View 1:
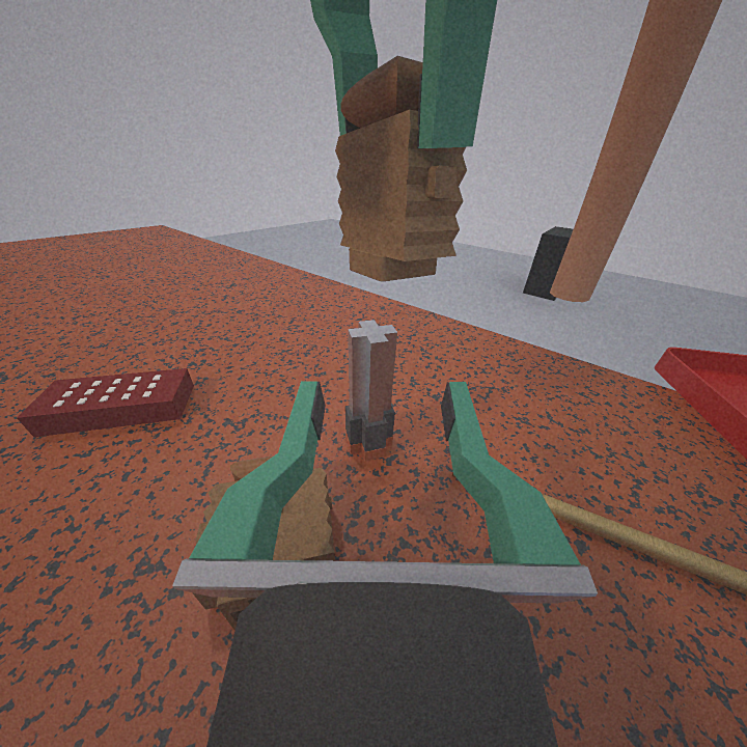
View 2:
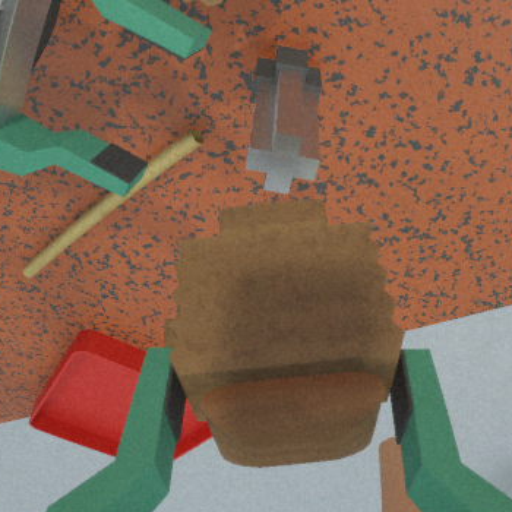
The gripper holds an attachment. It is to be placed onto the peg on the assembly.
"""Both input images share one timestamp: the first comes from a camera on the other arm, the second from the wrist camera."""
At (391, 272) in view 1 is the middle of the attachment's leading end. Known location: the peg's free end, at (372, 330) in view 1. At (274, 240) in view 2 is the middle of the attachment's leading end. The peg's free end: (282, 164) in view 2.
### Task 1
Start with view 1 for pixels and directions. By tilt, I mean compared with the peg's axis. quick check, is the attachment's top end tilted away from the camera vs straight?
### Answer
yes

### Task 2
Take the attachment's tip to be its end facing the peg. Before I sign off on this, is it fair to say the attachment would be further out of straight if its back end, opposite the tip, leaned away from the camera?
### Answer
Yes

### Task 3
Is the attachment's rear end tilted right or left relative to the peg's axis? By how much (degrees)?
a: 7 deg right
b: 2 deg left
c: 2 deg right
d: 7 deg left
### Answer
b

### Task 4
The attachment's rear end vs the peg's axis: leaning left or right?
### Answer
left

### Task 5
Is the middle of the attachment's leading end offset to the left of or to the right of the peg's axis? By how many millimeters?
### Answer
7.2 mm right

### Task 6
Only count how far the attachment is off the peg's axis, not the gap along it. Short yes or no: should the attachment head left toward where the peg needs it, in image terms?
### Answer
Yes

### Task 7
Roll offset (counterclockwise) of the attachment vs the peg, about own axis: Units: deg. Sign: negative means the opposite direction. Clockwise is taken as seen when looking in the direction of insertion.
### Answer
14

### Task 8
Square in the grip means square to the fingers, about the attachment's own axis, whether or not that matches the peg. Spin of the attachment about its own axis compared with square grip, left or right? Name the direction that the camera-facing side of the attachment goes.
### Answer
right

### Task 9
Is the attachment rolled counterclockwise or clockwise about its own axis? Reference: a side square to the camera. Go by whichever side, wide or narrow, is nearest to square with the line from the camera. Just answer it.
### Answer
counterclockwise

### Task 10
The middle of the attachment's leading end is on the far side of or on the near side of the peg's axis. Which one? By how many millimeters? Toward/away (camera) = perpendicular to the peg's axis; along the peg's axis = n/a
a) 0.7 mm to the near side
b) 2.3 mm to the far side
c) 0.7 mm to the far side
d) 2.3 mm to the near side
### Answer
b

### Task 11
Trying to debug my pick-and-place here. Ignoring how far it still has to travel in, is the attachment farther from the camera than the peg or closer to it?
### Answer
Farther
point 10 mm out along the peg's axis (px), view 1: (373, 311)
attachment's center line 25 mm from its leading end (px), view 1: (393, 206)
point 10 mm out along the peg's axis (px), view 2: (281, 182)
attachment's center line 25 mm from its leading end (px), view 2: (282, 307)
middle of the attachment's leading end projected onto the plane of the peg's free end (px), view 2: (277, 183)
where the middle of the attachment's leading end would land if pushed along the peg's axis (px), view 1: (387, 329)

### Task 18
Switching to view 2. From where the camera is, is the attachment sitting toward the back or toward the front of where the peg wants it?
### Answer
back

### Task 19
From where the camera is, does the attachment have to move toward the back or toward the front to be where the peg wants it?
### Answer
front

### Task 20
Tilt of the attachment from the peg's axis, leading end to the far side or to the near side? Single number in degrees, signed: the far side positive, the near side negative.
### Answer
-1
